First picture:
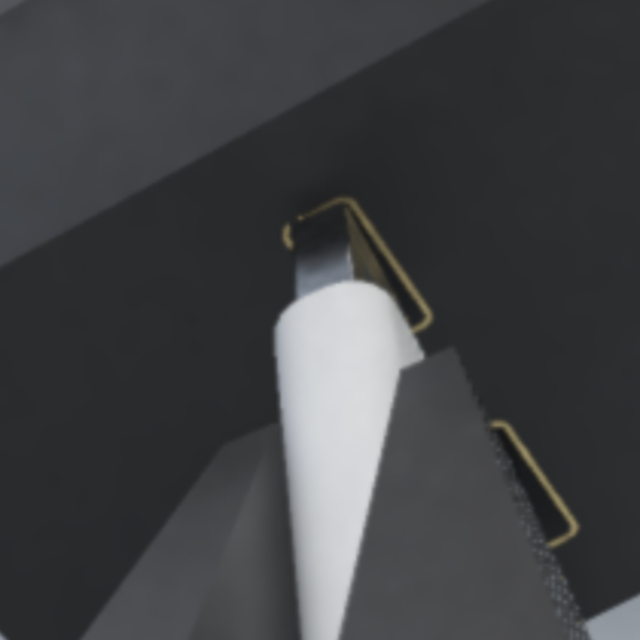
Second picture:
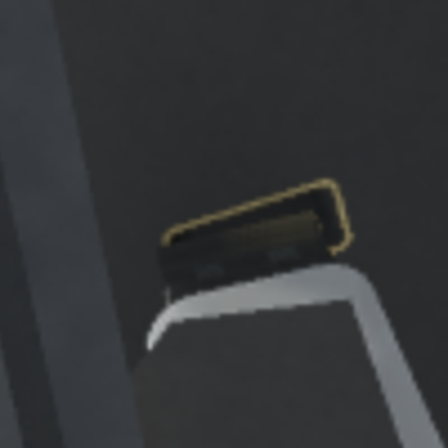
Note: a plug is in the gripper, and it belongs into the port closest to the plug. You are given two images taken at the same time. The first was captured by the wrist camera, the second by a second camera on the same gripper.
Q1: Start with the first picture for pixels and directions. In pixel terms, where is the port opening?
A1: (358, 276)

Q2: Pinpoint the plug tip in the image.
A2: (349, 271)

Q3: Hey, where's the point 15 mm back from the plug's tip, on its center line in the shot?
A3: (367, 397)

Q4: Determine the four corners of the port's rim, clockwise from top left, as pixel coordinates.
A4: (284, 231), (346, 198), (429, 319), (369, 350)

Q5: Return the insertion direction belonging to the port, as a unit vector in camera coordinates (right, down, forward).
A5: [-0.09, -0.41, 0.91]

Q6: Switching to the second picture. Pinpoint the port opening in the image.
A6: (258, 238)

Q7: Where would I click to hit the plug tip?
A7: (239, 254)

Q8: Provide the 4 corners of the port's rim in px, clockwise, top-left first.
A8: (166, 234), (331, 182), (347, 242), (185, 295)

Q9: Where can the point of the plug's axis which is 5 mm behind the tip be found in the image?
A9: (249, 285)

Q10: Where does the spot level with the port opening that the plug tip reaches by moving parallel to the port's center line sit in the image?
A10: (237, 245)

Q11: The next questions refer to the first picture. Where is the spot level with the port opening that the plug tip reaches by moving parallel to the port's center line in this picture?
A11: (347, 260)

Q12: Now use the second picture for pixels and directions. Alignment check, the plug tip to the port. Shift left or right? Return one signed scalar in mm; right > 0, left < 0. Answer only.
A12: 2

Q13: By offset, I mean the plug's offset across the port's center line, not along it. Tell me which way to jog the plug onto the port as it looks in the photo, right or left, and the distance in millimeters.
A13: Right, 2 millimeters

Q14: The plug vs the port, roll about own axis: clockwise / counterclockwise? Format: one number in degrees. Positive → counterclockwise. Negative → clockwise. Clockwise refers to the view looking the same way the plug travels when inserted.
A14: -5.2

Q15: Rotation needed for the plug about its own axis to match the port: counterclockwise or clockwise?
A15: counterclockwise
